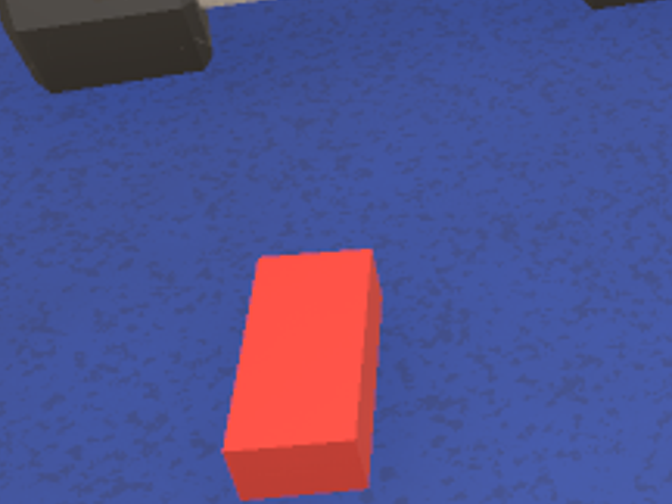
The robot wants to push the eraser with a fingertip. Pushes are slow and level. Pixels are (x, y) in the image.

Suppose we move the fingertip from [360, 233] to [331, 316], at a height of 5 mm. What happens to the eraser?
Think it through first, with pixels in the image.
In the image, it goes mostly down.
The center of mass is at [310, 366]. Projected to the push's height, it's at [311, 371].
The push's line passes through the center of mass.
Pushing down, through the center of mass, slides it with almost no turn.
Answer: It slides along with almost no turn.
